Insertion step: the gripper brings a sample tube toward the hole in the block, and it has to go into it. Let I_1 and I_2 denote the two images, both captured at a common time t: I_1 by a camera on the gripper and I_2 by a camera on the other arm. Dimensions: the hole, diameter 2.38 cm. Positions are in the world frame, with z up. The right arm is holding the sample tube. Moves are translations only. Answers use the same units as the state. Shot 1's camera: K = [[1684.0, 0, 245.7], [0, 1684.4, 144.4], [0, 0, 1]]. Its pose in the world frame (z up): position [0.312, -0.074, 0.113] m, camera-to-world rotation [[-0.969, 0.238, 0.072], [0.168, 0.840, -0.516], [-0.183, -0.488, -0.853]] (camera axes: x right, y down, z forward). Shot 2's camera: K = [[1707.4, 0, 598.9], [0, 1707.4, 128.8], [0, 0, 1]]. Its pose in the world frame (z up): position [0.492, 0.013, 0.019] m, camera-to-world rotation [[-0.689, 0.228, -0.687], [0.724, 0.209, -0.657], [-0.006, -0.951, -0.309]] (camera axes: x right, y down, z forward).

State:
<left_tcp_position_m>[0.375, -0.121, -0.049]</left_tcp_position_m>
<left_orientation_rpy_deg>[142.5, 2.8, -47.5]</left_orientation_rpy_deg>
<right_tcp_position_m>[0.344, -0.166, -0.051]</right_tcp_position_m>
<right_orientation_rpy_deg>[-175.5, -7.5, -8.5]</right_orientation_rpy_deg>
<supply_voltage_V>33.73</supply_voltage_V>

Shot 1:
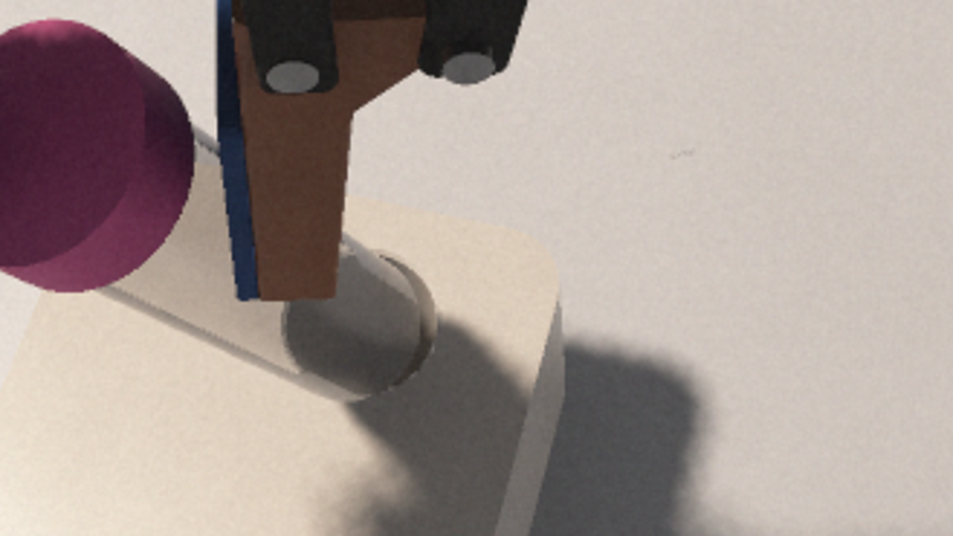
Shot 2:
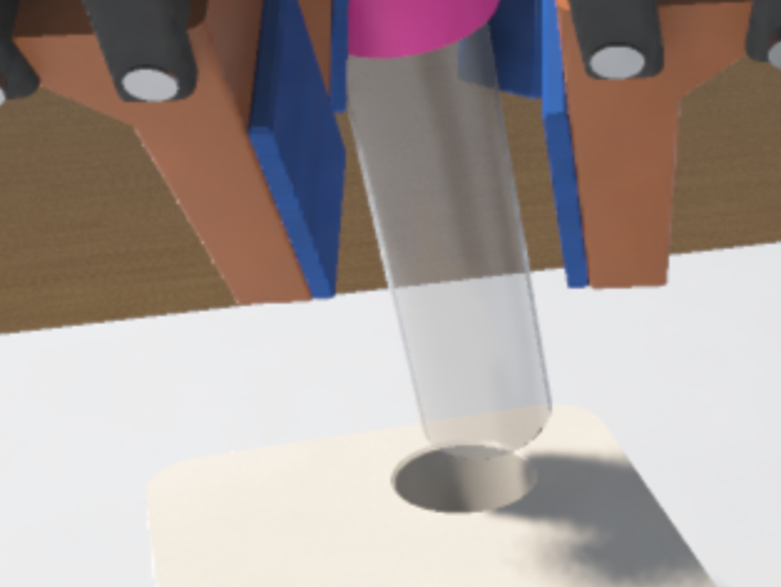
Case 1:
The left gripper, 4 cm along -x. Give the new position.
[0.335, -0.121, -0.049]
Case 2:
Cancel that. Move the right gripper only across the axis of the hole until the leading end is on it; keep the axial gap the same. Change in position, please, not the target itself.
[-0.001, -0.007, 0.000]
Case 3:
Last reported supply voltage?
33.73 V
